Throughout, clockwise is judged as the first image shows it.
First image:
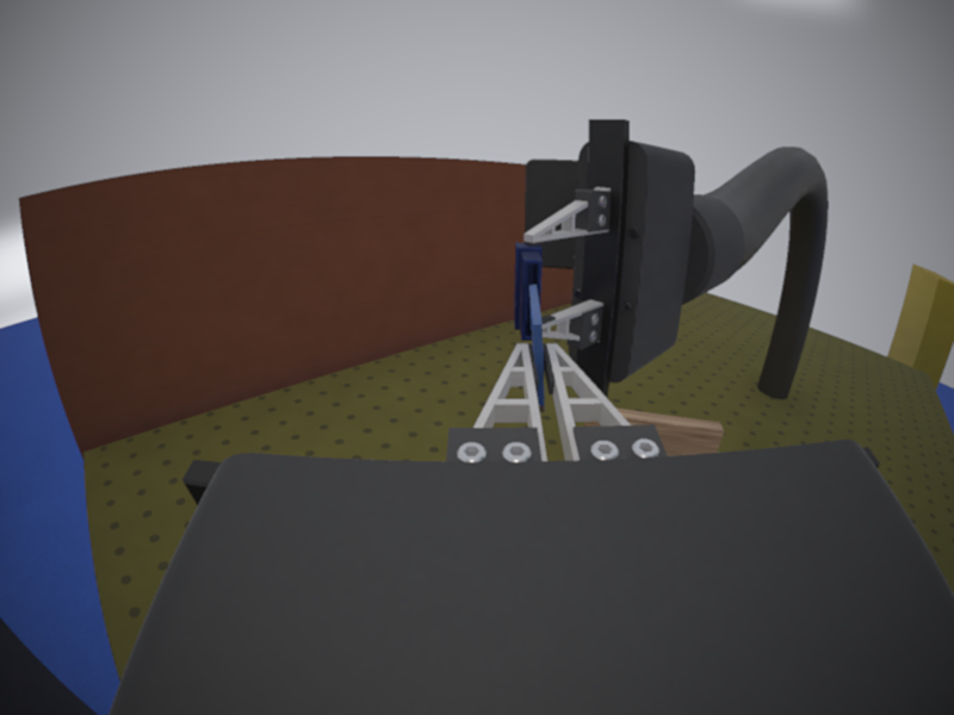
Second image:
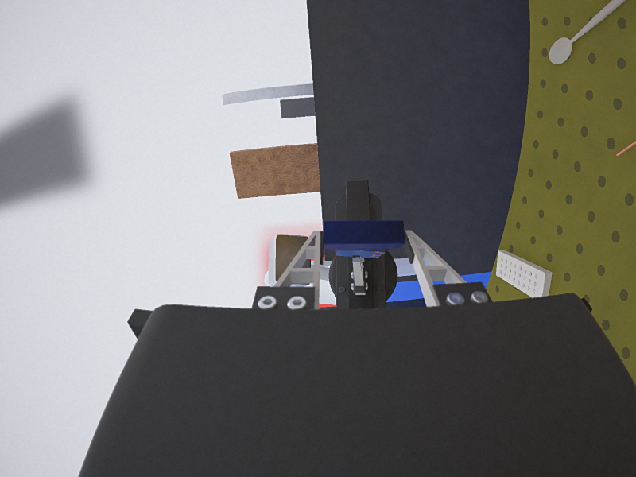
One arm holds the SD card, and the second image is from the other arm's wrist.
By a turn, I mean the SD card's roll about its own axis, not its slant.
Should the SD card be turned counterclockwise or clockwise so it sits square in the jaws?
Clockwise

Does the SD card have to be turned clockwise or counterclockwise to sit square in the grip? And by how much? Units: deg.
Clockwise, 5 deg
